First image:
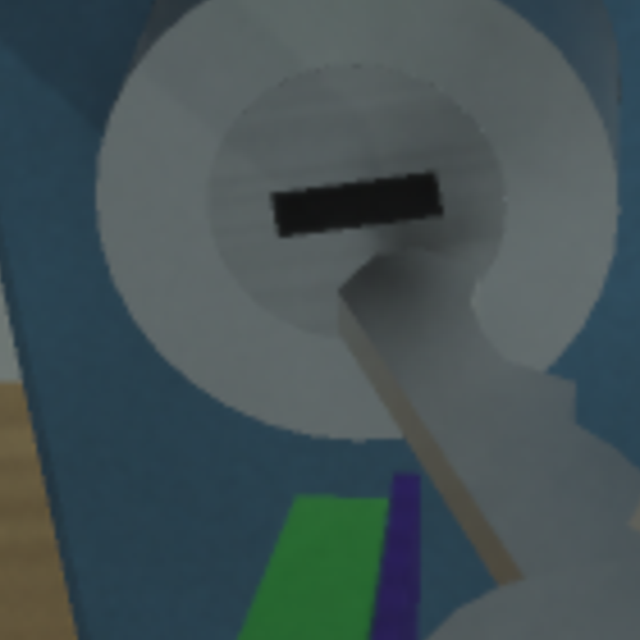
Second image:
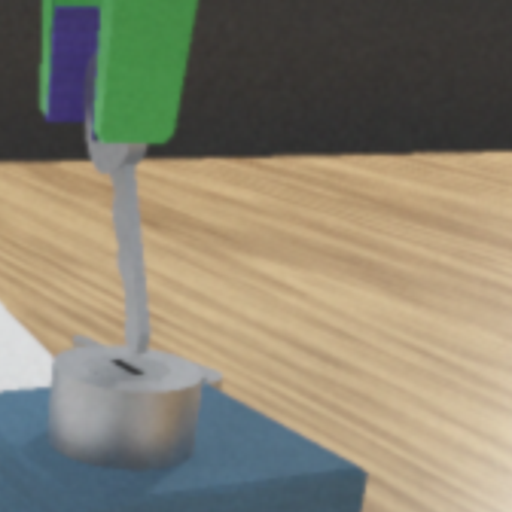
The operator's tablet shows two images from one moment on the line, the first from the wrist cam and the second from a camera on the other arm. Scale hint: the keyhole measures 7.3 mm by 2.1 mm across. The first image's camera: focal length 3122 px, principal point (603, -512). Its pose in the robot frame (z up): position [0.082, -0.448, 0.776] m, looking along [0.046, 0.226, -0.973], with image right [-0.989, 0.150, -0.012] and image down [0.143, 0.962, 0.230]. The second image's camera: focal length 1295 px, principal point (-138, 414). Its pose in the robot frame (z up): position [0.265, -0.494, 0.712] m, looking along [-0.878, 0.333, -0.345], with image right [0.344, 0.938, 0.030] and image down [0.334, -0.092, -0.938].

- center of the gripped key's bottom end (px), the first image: (397, 271)
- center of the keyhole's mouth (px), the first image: (357, 204)
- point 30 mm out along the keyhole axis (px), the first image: (278, 605)
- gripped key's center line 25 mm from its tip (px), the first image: (593, 548)
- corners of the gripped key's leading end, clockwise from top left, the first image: (374, 254), (421, 248), (420, 288), (374, 294)
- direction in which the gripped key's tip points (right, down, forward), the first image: [-0.34, -0.16, 0.93]
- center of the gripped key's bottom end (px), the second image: (138, 354)
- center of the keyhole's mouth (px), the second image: (127, 367)
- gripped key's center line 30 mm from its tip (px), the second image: (120, 159)
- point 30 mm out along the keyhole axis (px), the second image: (148, 170)
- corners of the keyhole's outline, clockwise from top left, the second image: (108, 360), (121, 359), (146, 374), (133, 375)
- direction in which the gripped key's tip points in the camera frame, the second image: [0.10, 1.00, 0.01]
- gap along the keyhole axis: 1.4 mm
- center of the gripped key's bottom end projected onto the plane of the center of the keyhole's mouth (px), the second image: (137, 363)
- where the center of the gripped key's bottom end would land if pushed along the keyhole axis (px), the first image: (400, 255)
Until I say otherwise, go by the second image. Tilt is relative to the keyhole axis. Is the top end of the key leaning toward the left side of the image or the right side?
Left side
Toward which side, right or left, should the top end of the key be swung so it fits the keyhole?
right
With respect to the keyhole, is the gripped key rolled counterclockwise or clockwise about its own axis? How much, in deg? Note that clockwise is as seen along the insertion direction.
clockwise, 10°
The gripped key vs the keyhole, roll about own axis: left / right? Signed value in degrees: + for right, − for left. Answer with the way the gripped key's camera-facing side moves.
-10
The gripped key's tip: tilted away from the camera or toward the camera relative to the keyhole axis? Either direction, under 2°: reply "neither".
toward
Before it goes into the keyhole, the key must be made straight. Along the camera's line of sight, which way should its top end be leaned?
Toward the camera
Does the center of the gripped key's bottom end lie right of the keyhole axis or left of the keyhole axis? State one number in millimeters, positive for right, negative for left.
1.5
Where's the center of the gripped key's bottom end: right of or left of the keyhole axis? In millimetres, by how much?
right, 1.5 mm
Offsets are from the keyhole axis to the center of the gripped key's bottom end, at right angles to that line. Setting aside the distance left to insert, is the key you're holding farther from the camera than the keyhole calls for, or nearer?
Farther
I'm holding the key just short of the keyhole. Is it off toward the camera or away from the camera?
It's off away from the camera.
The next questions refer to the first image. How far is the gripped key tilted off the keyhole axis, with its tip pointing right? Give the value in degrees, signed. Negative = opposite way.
-20
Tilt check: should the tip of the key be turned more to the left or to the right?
right
